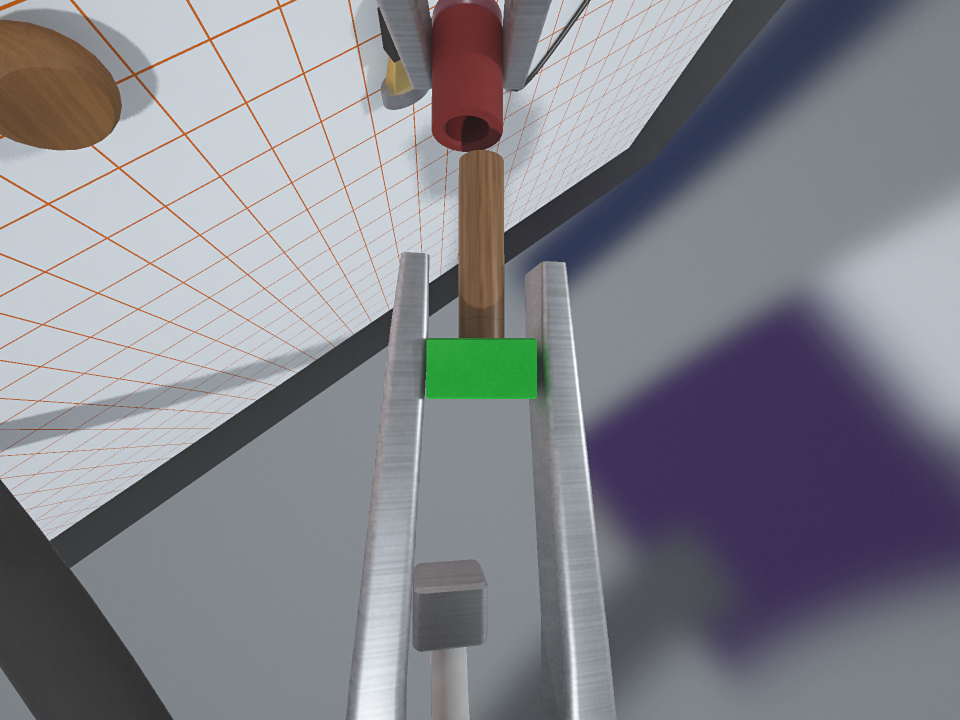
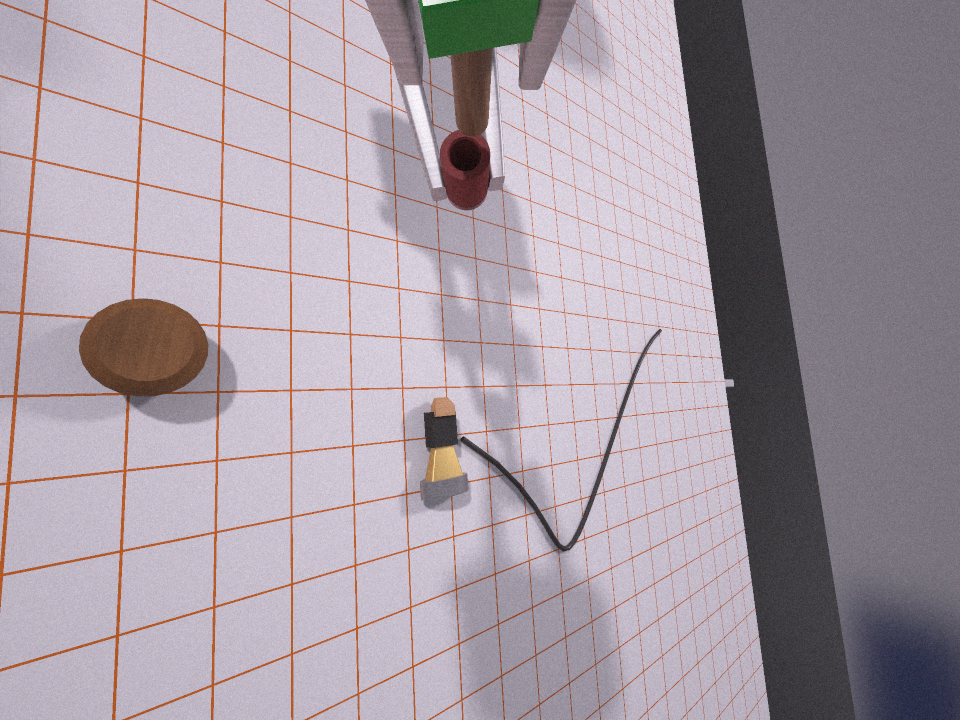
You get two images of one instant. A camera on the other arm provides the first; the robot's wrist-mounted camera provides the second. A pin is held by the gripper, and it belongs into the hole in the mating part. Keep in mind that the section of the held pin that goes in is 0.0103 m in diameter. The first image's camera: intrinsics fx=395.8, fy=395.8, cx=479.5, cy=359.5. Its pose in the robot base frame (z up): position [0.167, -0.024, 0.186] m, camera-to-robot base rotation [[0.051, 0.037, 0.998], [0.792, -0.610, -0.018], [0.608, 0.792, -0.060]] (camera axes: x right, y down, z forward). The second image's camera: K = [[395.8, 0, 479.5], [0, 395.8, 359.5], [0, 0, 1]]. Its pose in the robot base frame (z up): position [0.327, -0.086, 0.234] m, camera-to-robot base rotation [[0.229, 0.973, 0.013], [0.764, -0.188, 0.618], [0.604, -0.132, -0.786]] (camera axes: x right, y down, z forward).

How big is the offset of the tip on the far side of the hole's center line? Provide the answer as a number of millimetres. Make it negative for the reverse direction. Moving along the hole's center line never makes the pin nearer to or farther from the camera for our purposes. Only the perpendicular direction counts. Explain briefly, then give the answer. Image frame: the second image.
The second image: tip at (472, 120), hole at (465, 154)
The first image: tip at (481, 162), hole at (467, 131)
Let g be the gap along the axis, d the offset away from the second image's camera, and s the offset to the right in the second image
s ≈ 2.6 mm
In the second image it looks 9.4 mm out along the axis: 0.46 g + 0.89 d - 0.02 s = 9.4
In the first image it looks 6.0 mm out along the axis: 0.84 g - 0.53 d + 0.06 s = 6.0
Solving: g = 10.3 mm, d = 5.3 mm
So: +5.3
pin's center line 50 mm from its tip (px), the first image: (481, 382)
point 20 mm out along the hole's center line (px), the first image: (467, 213)
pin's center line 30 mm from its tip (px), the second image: (471, 43)
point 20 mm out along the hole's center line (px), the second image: (463, 118)
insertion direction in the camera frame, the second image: [-0.01, 0.00, 1.00]
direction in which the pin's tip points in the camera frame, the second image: [-0.01, 0.00, 1.00]
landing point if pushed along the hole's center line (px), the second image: (472, 138)
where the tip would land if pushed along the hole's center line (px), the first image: (481, 118)
